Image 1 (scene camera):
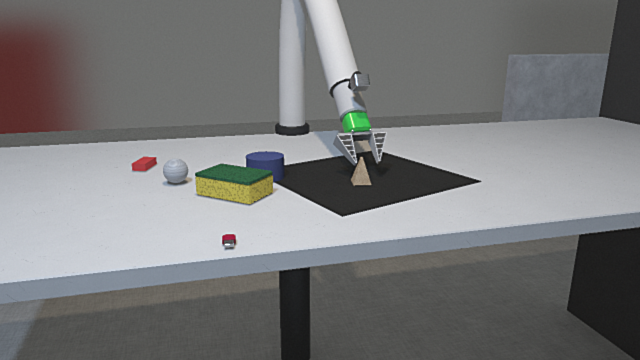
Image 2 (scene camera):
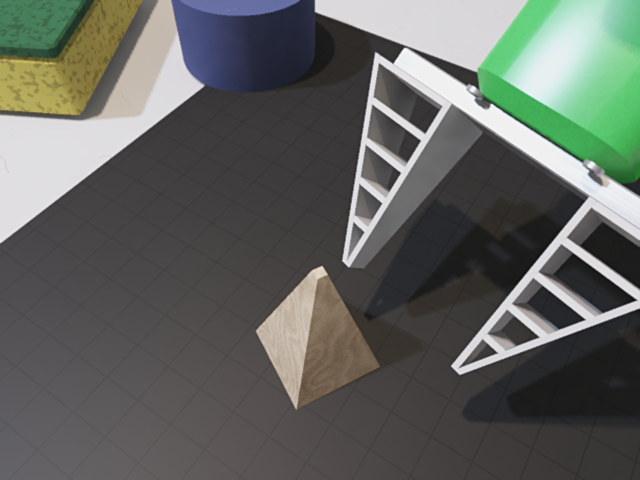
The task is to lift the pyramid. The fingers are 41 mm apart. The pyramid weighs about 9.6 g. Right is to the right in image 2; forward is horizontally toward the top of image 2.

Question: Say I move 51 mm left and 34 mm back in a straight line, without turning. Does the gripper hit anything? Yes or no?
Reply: Yes
